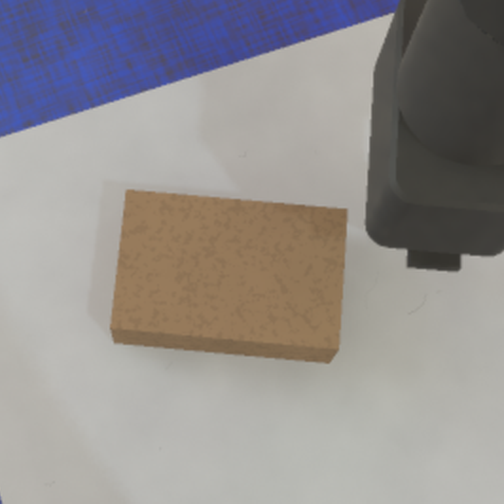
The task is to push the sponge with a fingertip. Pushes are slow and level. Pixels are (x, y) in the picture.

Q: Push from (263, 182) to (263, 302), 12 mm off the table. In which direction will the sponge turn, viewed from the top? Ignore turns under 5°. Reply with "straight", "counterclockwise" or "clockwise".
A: clockwise
